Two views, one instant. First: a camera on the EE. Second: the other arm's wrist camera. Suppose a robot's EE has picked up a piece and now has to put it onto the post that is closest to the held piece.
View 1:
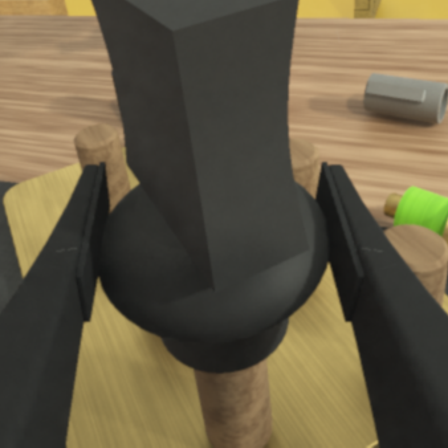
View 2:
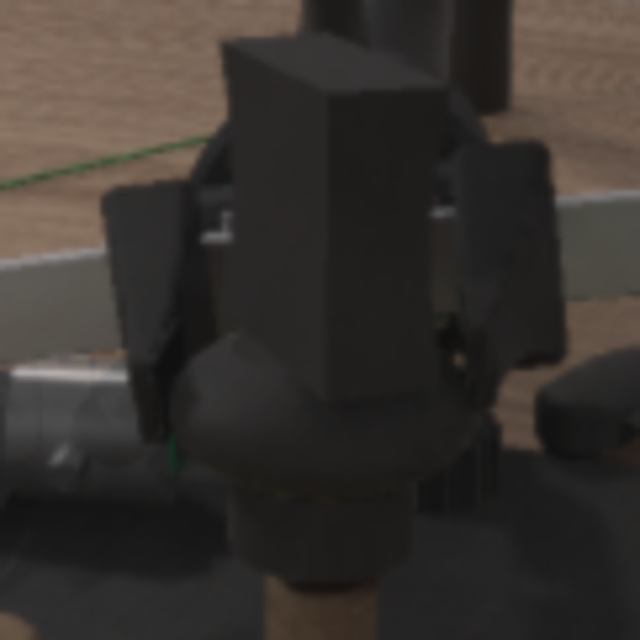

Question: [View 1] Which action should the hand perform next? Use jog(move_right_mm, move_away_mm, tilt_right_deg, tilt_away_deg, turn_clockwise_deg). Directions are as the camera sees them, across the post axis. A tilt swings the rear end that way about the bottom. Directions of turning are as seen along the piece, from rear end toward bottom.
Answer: jog(0.0, -0.1, 0, 0, 0)
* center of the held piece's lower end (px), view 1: [222, 316]
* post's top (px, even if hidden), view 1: [225, 333]
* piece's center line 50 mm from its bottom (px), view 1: [191, 114]
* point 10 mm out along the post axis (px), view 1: [220, 302]
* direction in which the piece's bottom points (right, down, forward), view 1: [0.14, 0.86, 0.50]
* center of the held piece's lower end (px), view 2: [322, 541]
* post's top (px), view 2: [322, 573]
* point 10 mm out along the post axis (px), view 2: [322, 514]
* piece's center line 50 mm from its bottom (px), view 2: [325, 220]
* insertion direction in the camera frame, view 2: [0.00, 0.88, 0.48]
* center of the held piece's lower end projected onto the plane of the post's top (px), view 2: [322, 574]
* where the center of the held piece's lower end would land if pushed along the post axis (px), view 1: [225, 333]
